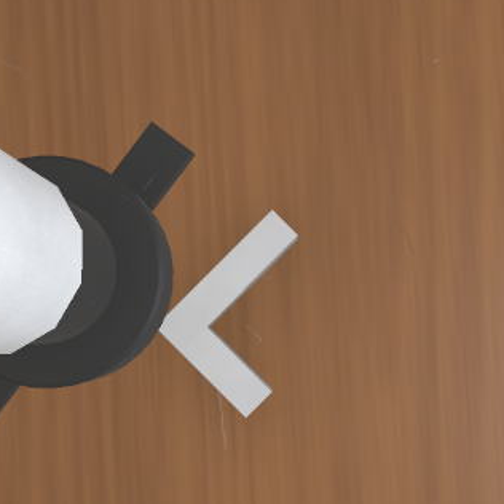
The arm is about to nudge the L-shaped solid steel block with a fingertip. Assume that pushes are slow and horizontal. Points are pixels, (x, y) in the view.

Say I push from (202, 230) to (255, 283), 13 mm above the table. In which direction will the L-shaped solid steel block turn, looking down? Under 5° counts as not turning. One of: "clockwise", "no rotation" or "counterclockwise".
clockwise
